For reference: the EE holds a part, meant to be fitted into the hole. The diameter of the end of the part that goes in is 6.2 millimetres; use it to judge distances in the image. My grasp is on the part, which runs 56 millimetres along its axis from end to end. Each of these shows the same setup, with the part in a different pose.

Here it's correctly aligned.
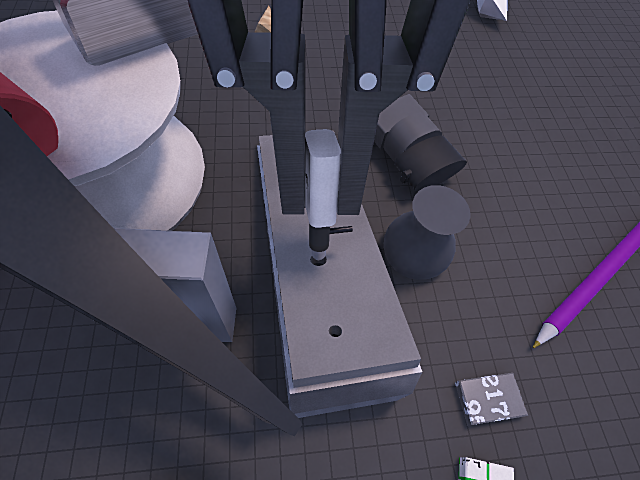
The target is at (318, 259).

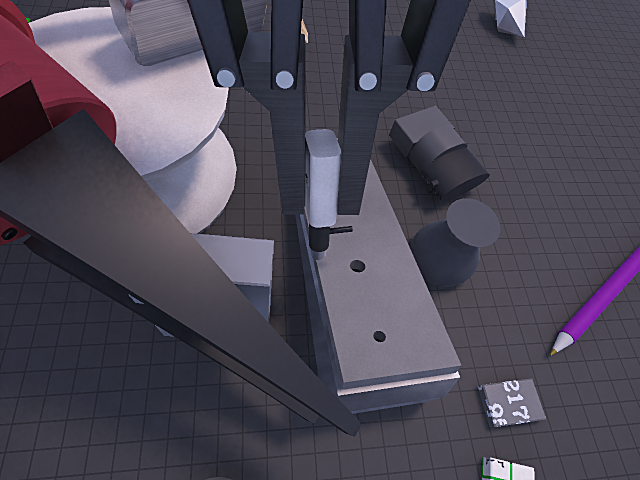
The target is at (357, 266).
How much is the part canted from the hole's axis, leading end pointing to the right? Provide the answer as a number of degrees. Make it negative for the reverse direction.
3
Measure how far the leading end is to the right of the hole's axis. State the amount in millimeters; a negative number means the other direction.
-17
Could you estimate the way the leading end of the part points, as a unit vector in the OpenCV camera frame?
[-0.03, 0.69, 0.72]

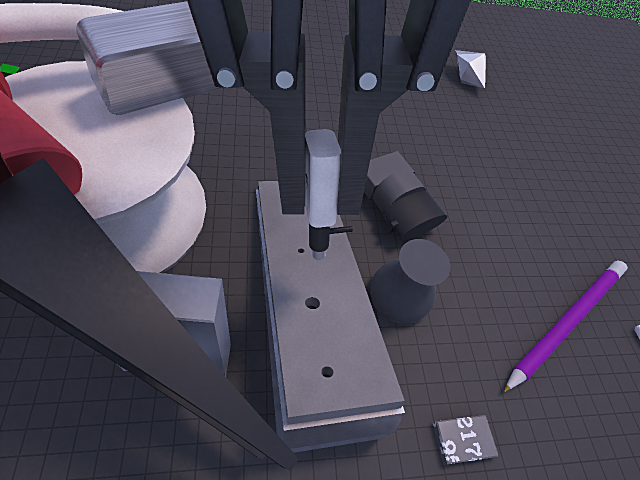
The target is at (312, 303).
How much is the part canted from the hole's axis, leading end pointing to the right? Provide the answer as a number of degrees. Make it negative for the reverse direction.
4
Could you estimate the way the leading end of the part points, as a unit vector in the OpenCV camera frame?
[-0.03, 0.69, 0.72]

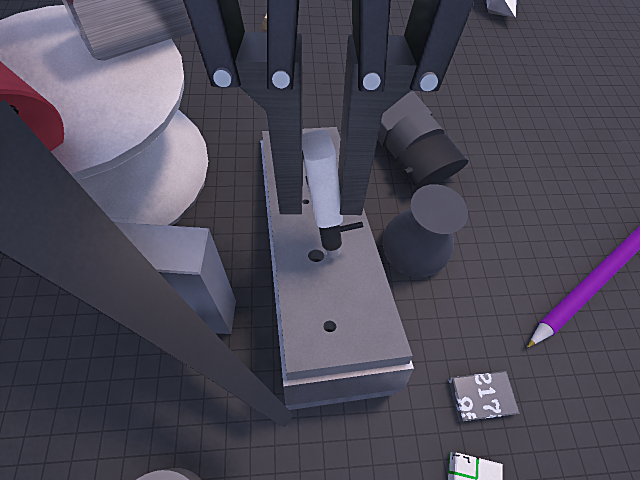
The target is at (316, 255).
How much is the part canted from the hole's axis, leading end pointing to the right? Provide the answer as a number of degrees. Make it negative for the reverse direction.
9
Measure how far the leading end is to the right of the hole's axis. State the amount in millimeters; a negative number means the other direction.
7
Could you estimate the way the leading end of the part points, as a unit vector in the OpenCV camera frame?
[0.12, 0.67, 0.74]

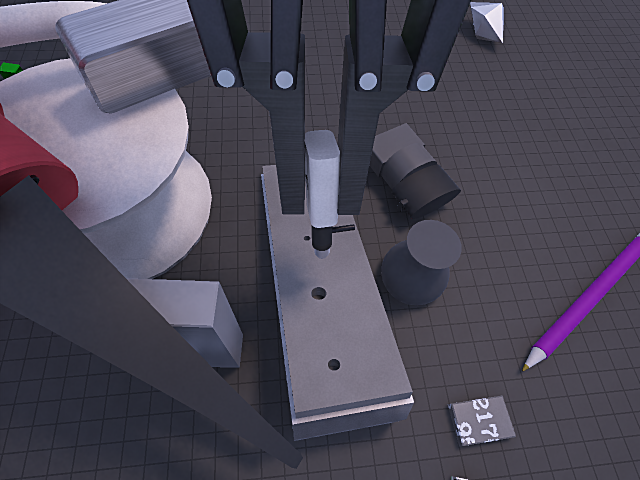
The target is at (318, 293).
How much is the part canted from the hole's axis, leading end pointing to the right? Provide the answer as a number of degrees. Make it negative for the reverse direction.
1
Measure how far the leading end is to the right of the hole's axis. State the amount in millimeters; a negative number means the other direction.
1
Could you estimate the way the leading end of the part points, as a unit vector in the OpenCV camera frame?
[0.01, 0.67, 0.74]

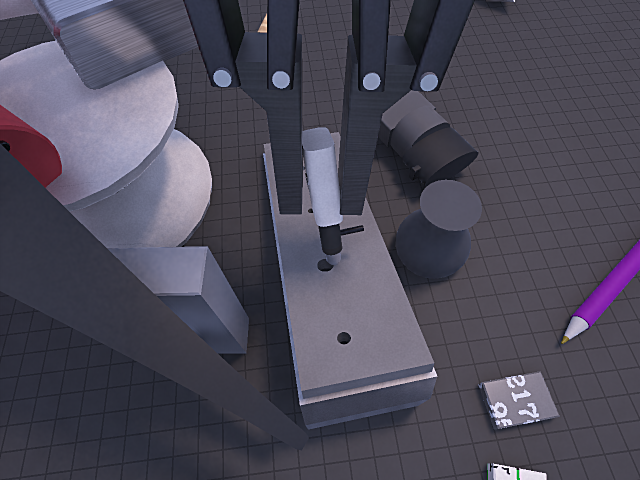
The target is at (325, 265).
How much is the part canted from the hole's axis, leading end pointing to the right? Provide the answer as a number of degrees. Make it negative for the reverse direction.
3
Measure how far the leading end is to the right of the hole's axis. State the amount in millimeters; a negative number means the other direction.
4
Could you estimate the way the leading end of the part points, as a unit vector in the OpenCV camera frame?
[0.13, 0.76, 0.64]

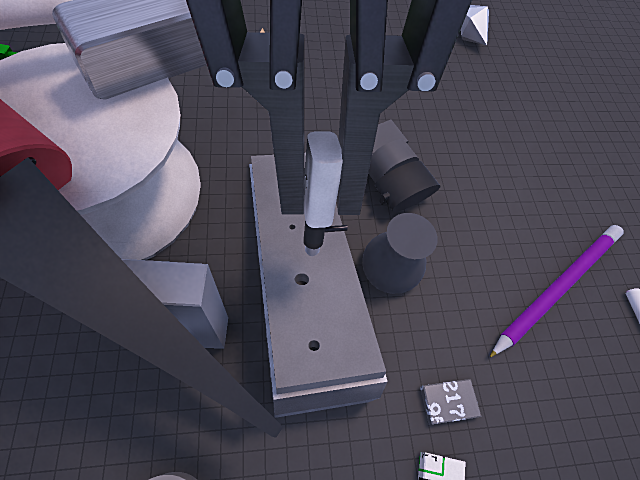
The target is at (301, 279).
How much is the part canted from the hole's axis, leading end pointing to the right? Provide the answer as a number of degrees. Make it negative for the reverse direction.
-2
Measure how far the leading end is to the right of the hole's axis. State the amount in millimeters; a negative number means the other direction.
4
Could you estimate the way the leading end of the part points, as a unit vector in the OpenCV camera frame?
[-0.09, 0.63, 0.77]

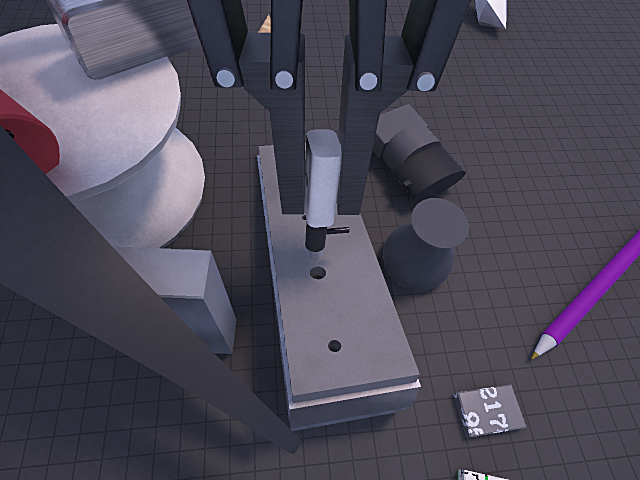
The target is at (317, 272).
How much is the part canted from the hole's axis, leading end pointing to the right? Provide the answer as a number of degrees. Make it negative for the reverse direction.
-3
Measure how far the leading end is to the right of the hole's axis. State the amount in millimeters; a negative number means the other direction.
-2
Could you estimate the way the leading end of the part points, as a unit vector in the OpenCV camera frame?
[-0.07, 0.69, 0.72]
